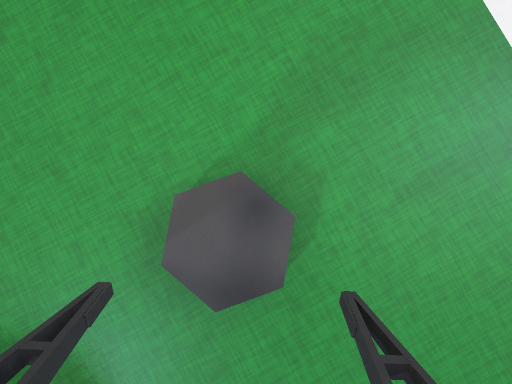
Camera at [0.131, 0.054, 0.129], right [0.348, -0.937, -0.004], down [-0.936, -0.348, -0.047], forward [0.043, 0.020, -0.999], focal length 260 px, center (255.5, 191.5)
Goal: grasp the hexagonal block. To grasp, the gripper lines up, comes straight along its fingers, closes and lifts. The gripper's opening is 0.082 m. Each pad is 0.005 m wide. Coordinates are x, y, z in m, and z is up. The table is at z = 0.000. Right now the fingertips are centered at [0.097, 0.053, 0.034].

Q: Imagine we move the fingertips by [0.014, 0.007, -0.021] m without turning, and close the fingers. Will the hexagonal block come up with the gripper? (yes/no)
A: yes

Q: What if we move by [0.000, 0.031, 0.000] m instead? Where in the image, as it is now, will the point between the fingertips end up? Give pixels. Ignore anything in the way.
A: [145, 261]

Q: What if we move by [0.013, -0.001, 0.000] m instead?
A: [242, 259]

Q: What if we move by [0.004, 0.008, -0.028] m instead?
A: [219, 258]
